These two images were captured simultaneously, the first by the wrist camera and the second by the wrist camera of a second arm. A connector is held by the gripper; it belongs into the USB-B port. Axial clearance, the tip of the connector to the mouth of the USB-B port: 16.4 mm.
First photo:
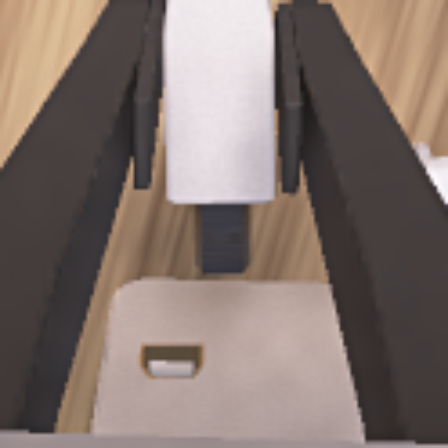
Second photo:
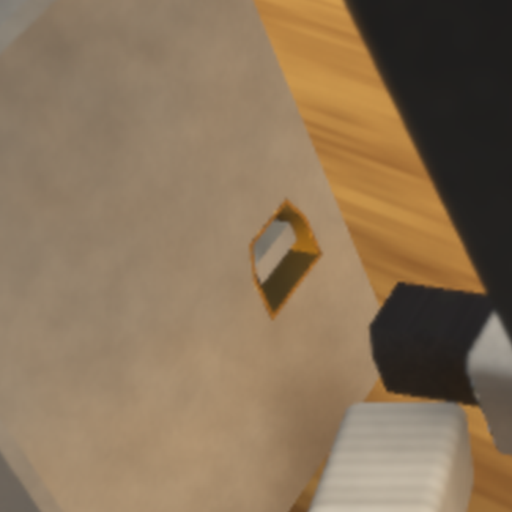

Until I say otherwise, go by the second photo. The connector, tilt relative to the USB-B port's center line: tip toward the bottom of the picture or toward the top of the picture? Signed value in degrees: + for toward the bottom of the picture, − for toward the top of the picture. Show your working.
Tip at [393, 332]
10 mm back along its center line: [492, 346]
If it were straight, that would be at [490, 350]
The difference has a component of 3.4 px toward the top of the picture
At about 11.41 px/mm, that's 3.4 / 11.41 = 0.3 mm
Its rear end leans asin(0.3 / 10) = 2° that way, so its tip points toward the bottom of the picture
Final answer: +2
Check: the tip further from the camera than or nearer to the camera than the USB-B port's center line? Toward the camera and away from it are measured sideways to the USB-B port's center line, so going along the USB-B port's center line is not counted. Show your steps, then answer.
The second photo: tip at [393, 332], USB-B port at [282, 254]
The first photo: tip at [223, 262], USB-B port at [171, 361]
Let g be the gap along the axis, d the offset away from the second photo's camera, and s the offset downward in the second photo
s ≈ 5.2 mm
In the second photo it looks 10.5 mm out along the axis: 0.82 g + 0.58 d - 0.01 s = 10.5
In the first photo it looks 7.1 mm across the axis (right is positive): -0.62 d + 0.78 s = 7.1
Solving: g = 16.3 mm, d = -4.9 mm
Final answer: nearer
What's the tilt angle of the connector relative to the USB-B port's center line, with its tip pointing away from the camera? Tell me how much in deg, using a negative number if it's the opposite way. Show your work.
Tip at [393, 332]
10 mm back along its center line: [492, 346]
If it were straight, that would be at [490, 350]
The difference has a component of 1.5 px further from the camera
At about 5.48 px/mm, that's 1.5 / 5.48 = 0.3 mm
Its rear end leans asin(0.3 / 10) = 2° that way, so its tip points nearer to the camera
Final answer: -2
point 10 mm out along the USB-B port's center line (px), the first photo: [172, 299]
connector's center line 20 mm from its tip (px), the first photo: [220, 131]
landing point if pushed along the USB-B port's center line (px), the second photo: [241, 303]
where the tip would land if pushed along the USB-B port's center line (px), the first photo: [220, 363]
